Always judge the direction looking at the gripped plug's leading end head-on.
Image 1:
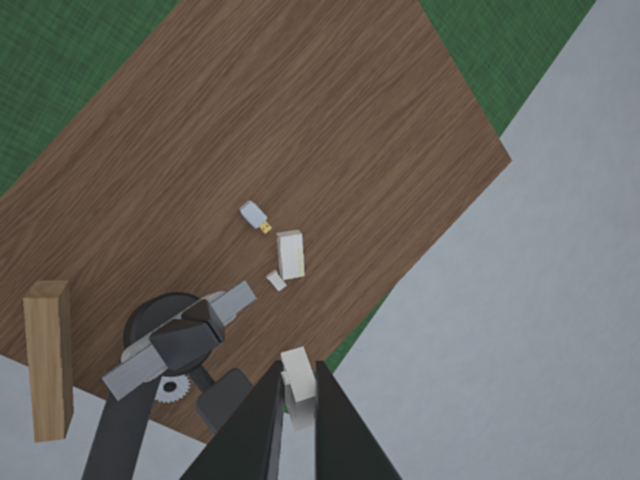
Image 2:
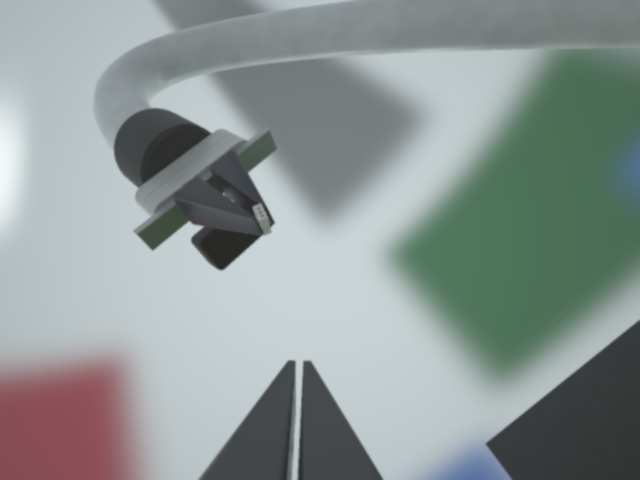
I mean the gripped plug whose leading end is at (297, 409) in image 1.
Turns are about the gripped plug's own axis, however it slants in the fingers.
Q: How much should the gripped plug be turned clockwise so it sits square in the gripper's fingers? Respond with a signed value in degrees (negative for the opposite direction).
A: -20
